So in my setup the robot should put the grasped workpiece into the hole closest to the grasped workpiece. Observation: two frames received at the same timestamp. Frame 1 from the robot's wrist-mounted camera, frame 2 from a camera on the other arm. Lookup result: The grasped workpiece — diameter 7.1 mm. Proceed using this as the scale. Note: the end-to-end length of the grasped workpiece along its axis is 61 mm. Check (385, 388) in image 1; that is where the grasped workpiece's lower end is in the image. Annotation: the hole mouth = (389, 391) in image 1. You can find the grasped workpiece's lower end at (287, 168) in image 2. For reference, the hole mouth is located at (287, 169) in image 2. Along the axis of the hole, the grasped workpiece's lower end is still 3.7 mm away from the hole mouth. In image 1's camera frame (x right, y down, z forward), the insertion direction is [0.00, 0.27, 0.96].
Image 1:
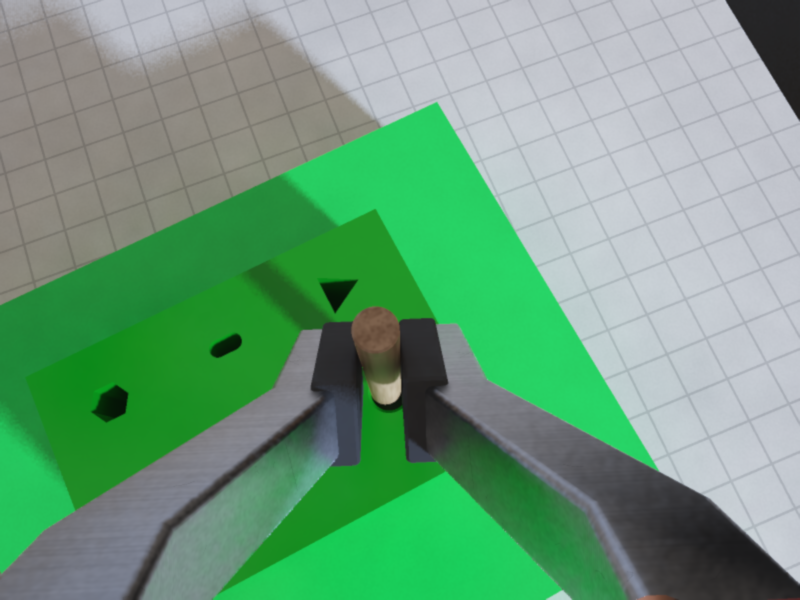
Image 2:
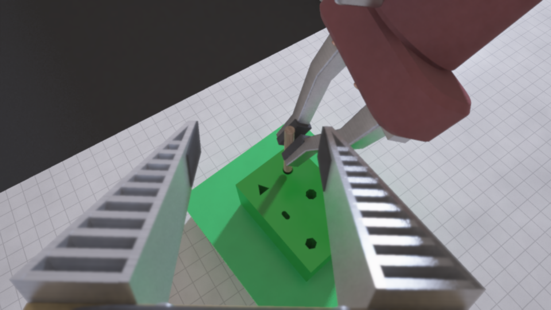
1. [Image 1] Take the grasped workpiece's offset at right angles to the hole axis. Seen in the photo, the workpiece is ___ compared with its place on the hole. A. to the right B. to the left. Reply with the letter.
B
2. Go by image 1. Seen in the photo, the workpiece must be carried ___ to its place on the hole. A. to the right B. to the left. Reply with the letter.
A
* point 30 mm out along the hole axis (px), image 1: (385, 370)
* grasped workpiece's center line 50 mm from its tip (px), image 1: (378, 344)
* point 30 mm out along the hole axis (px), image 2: (288, 152)
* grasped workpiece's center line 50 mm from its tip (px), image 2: (289, 137)
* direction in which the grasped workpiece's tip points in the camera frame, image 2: [0.02, 0.48, 0.88]
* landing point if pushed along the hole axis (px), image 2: (287, 170)
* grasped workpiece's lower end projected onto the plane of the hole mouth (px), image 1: (386, 391)
